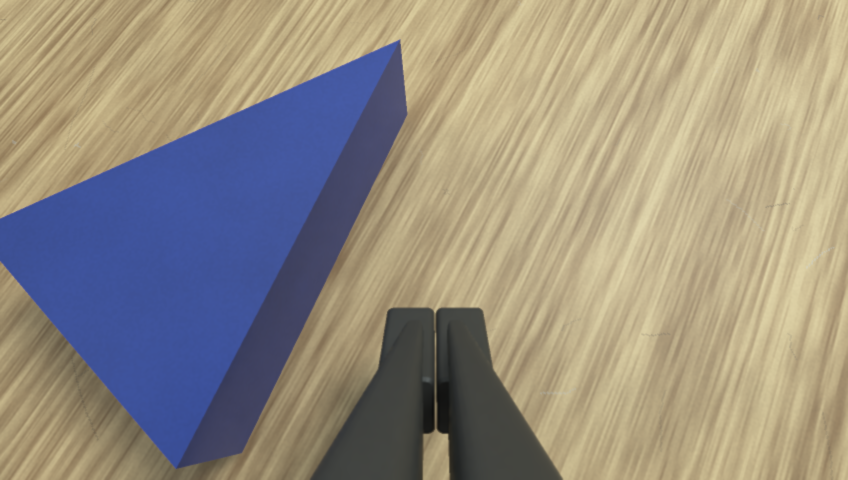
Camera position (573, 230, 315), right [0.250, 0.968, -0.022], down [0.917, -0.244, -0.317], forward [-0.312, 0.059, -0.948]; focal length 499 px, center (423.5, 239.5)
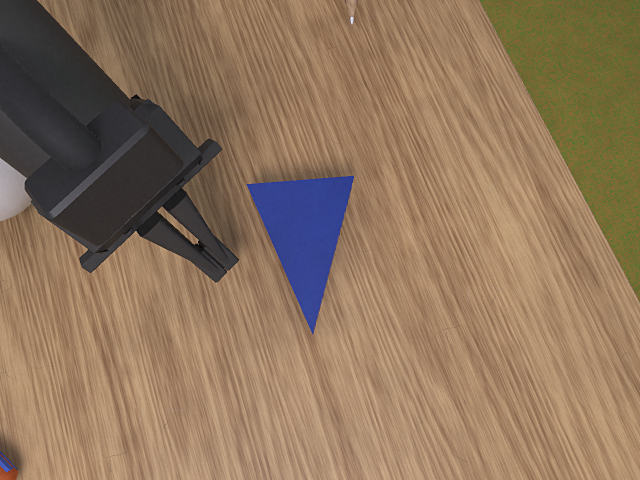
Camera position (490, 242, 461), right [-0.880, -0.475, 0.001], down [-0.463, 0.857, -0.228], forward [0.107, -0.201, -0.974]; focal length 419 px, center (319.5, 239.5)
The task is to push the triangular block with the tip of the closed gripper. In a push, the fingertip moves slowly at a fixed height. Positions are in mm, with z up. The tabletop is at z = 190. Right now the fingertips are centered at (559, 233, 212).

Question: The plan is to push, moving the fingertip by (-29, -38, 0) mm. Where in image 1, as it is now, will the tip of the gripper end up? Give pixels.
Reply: (231, 246)

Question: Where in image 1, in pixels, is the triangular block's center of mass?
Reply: (223, 249)

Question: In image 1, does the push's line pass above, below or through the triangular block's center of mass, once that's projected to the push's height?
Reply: Through it

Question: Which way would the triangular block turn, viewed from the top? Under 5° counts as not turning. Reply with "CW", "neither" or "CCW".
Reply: neither
